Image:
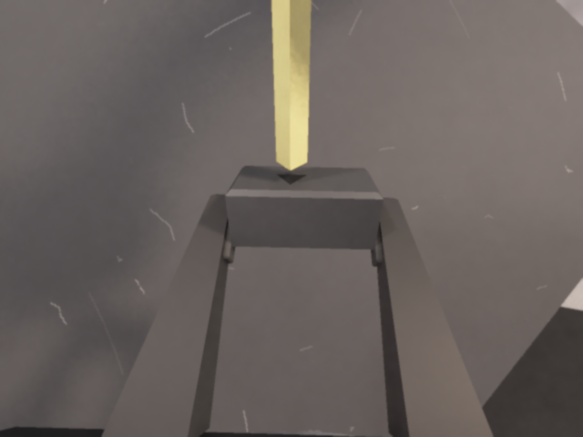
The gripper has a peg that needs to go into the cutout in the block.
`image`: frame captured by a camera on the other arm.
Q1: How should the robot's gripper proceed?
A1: It's lined up and straight, so push it straight in.
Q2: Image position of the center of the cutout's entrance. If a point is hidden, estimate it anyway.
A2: (291, 177)
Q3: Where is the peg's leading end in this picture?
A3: (291, 165)
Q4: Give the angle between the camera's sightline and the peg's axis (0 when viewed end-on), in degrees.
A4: 72
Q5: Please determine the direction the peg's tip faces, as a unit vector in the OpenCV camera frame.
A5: [-0.02, 0.87, 0.50]
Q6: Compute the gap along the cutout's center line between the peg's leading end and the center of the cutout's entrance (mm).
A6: 3
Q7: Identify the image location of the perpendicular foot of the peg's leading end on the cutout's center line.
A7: (291, 165)
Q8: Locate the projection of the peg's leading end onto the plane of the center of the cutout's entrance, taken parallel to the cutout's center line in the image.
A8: (291, 177)
